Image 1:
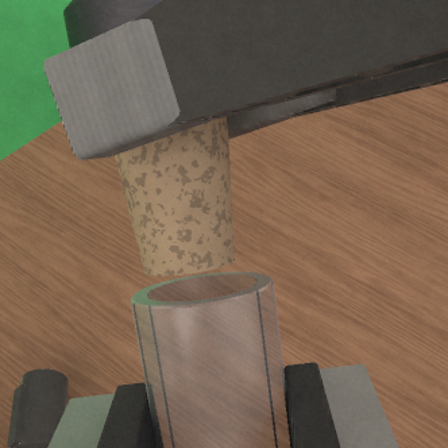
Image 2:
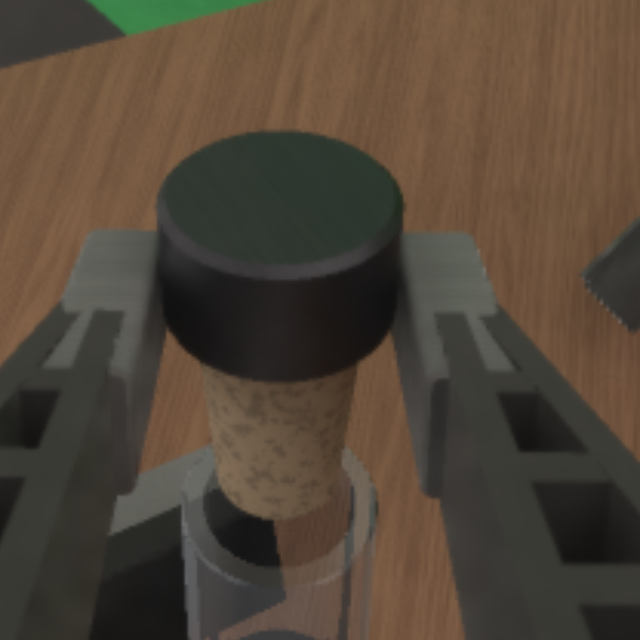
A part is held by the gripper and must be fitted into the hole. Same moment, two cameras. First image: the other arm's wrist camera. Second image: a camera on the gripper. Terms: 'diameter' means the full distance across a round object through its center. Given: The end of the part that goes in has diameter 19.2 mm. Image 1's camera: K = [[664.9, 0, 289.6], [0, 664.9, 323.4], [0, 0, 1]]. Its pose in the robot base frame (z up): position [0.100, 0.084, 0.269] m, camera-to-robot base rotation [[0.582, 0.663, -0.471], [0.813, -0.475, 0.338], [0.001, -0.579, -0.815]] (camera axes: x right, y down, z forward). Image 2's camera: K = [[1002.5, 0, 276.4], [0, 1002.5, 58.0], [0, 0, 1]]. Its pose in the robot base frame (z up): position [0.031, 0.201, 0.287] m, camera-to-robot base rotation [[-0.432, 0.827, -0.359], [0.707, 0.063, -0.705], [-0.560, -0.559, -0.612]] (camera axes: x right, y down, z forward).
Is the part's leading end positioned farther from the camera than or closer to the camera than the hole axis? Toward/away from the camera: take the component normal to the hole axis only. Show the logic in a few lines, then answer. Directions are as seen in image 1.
Image 1: tip at (189, 265), hole at (202, 287)
Image 2: tip at (278, 465), hole at (279, 498)
Let g be the gap along the axis, d the offset away from image 1's camera, and s the offset to the right in image 1
s ≈ -1.6 mm
In image 1 it looks 4.1 mm out along the axis: 0.98 g + 0.2 d = 4.1
In image 2 it looks -0.2 mm across the axis (right is positive): 0.88 d + 0.48 s = -0.2
Solving: g = 4.1 mm, d = 0.6 mm
Answer: farther

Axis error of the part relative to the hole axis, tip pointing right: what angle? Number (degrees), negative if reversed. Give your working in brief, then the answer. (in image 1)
Tip at (189, 265)
30 mm back along its center line: (162, 86)
If it were straight, that would be at (162, 86)
The difference has a component of 0.0 px right
At about 6.17 px/mm, that's 0.0 / 6.17 = 0.0 mm
Its tail end leans asin(0.0 / 30) = 0° that way
Answer: 0

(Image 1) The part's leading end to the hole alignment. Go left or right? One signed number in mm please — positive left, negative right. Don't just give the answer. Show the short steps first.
Tip at (189, 265), hole at (202, 287)
Gap along the axis ≈ 4.0 mm
Pushed straight in, it lands at (193, 287)
Its miss has a component of 9.2 px left
Scale that way ≈ 5.68 px/mm
Offset = 9.2 / 5.68 = 1.6 mm
Answer: -1.6
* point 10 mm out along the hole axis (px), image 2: (280, 443)
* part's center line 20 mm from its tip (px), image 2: (279, 348)
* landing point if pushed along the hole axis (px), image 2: (278, 487)

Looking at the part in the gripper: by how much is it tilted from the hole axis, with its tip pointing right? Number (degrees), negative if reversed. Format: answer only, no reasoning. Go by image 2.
0
